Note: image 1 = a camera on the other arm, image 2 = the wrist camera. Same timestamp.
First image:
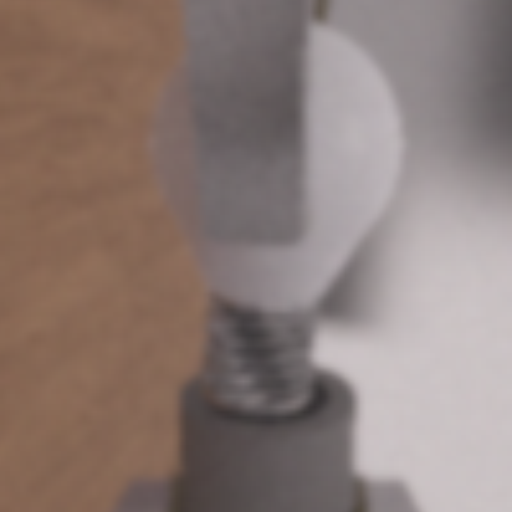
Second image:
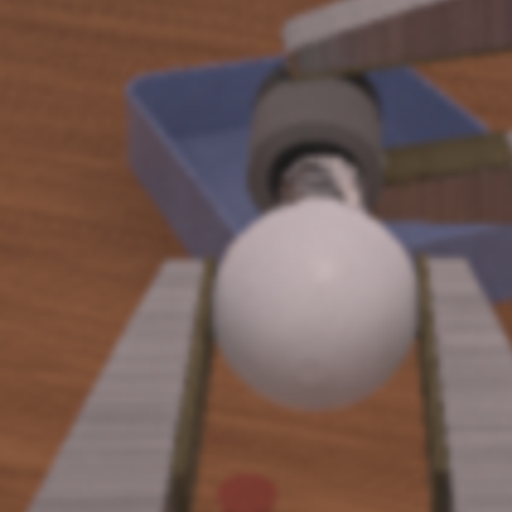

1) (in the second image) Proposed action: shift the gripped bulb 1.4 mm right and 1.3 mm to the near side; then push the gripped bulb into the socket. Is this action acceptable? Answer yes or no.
No. That move goes the wrong way. Swing the gripped bulb's rear end 5° to the far side, pivoting on its leading end. Move the gripped bulb 1.4 mm left and 1.3 mm to the near side. Then slide it straight in.

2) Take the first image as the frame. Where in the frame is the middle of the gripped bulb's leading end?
(255, 391)

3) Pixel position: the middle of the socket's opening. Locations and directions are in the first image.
(268, 395)

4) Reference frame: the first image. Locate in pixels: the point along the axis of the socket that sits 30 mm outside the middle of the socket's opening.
(266, 159)

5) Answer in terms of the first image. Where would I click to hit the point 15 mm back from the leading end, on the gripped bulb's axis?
(264, 276)

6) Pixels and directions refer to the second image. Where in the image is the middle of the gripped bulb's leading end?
(323, 191)

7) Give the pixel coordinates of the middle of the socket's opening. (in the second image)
(315, 180)

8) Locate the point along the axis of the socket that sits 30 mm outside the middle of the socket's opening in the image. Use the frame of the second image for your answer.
(311, 302)

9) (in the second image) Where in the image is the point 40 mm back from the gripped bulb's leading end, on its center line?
(313, 346)

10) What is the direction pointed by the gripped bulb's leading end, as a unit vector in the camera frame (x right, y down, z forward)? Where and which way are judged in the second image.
[-0.01, -0.47, 0.88]

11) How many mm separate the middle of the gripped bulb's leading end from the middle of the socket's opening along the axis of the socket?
1.1 mm

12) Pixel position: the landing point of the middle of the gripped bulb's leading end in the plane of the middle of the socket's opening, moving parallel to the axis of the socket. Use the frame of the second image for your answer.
(323, 187)

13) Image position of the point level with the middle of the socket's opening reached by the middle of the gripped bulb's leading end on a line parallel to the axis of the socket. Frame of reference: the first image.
(255, 399)
